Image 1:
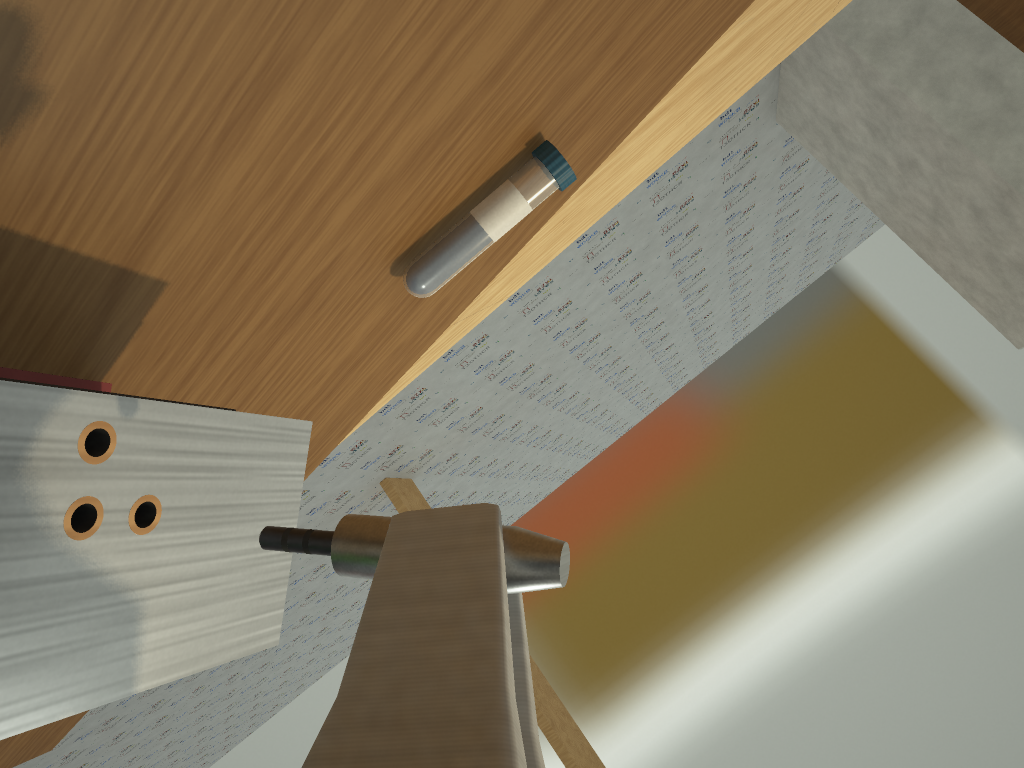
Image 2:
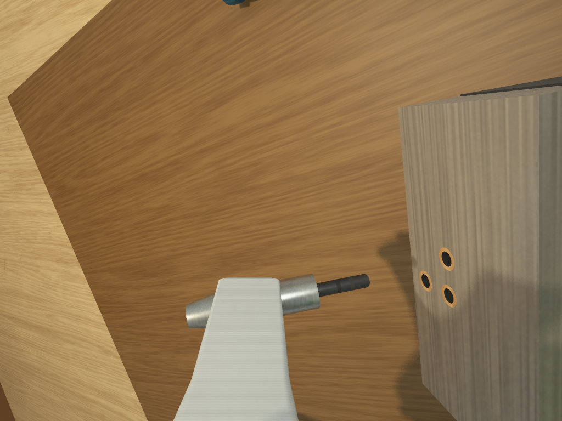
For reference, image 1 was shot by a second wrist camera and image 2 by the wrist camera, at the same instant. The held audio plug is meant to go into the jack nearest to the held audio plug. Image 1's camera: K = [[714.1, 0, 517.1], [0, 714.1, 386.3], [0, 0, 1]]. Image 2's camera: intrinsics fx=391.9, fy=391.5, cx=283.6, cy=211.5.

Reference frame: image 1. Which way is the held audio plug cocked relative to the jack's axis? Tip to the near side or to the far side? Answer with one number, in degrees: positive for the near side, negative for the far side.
1

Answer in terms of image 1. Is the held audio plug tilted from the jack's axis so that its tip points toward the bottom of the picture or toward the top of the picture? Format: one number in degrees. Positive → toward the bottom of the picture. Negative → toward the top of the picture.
5
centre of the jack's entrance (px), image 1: x=145, y=514
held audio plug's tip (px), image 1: x=264, y=537
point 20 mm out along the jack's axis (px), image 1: x=248, y=534
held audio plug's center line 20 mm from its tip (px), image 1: x=385, y=548
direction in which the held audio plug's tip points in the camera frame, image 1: [-0.95, -0.01, 0.30]
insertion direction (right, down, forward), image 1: [-0.94, -0.09, 0.33]
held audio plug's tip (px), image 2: x=368, y=280
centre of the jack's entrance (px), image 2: x=446, y=259
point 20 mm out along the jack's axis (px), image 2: x=378, y=277
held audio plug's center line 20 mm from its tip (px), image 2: x=292, y=295
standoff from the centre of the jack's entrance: 22.9 mm
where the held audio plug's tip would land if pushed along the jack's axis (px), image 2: x=446, y=258
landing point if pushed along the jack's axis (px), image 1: x=145, y=514

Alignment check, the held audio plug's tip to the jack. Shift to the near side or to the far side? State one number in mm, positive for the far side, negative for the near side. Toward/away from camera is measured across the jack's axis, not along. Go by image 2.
0.0
